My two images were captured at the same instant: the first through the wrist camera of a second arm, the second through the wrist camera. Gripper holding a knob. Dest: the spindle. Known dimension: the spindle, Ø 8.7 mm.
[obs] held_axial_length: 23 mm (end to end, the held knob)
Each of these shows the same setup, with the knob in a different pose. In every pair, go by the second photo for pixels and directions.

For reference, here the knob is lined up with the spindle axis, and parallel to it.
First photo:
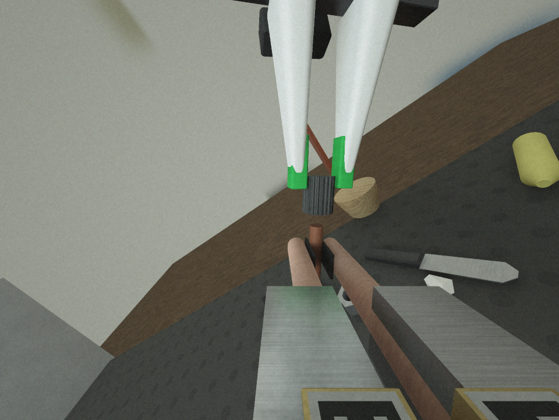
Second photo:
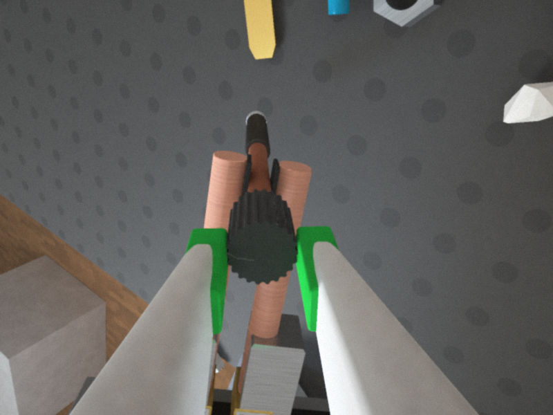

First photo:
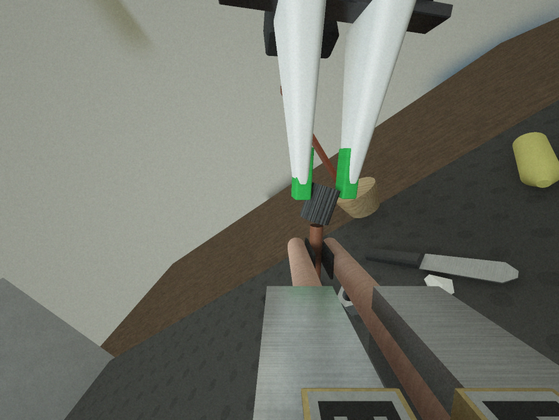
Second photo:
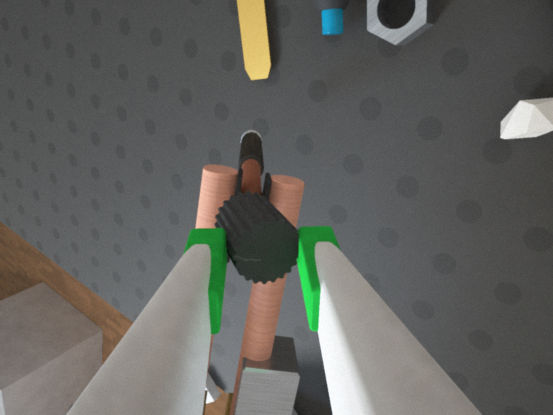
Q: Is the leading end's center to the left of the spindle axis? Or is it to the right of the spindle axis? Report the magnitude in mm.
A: 2 mm left

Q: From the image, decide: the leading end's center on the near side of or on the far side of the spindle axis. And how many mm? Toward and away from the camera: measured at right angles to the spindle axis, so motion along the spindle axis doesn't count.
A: 1 mm to the near side

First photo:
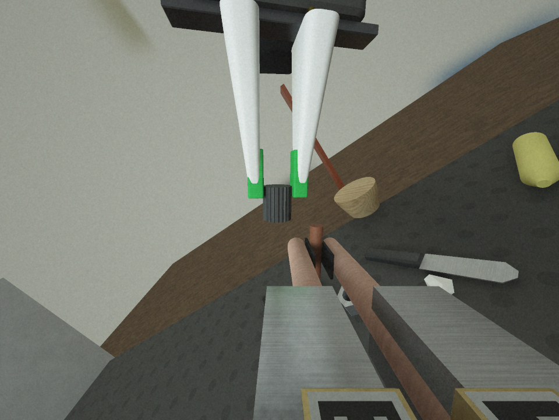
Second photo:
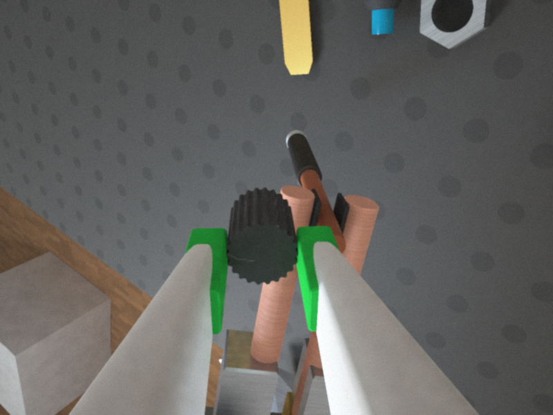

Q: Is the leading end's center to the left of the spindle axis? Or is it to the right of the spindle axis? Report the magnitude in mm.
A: 21 mm left

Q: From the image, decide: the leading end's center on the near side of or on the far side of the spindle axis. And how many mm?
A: 18 mm to the near side

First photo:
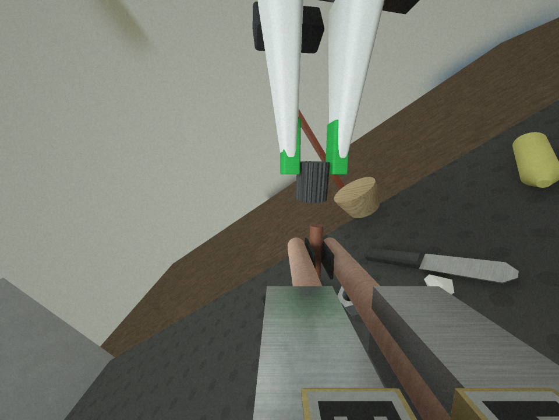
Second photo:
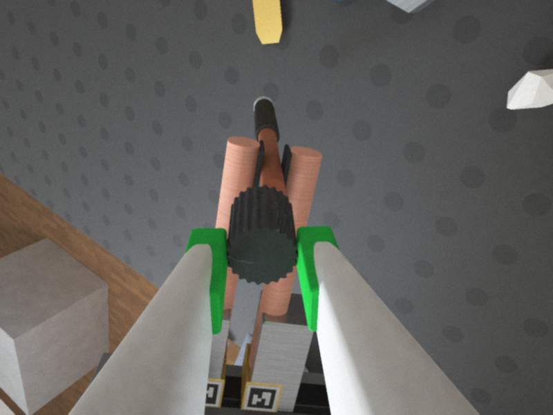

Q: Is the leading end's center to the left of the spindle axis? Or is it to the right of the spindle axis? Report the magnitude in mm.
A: 5 mm left

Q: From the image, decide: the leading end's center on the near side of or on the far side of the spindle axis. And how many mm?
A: 1 mm to the near side

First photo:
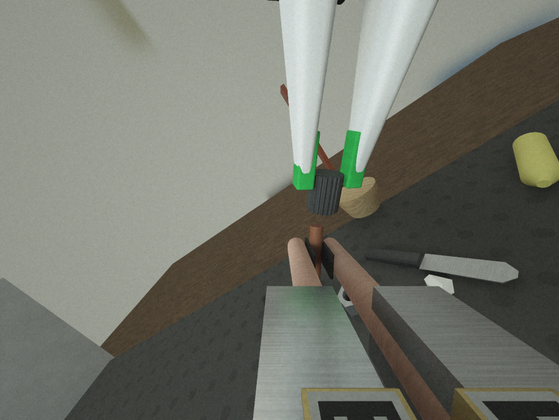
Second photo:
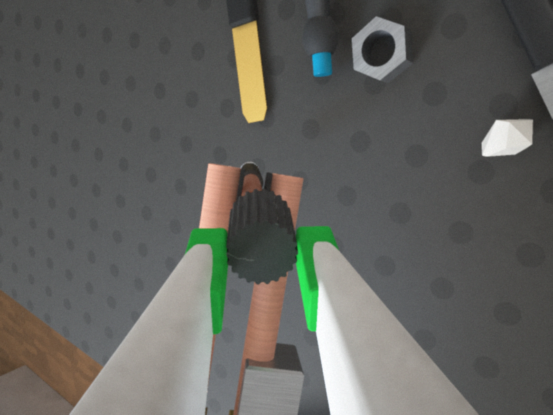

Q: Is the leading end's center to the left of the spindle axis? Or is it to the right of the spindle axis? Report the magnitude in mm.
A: 2 mm right

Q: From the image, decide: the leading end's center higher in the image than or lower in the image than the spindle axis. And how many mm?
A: 3 mm lower
